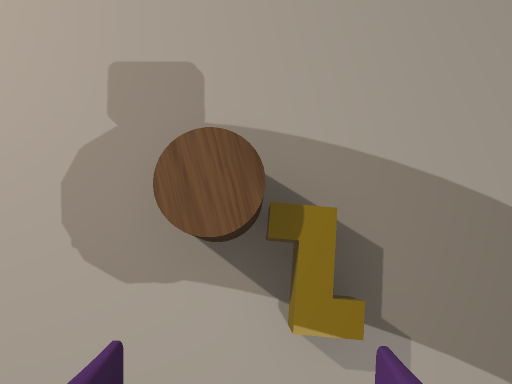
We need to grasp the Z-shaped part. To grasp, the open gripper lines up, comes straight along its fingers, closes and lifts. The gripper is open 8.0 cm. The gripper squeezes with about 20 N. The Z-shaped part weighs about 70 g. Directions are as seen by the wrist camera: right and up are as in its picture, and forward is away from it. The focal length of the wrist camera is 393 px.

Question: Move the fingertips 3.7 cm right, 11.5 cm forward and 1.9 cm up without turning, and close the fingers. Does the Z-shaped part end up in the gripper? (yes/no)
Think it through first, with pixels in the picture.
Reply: Open fingertips: (248, 250) and (379, 253)
Their height above the table: 2.3 cm
Way in: clear.
The fingers overlap it by 1.3 cm from their tips.
Width at the pads: 2.2 cm
Once gripped, the pads press on it about 5° from head-on.
Weight: about 70 g
Center of mass: (311, 268)
The pads can hold that.
Answer: yes
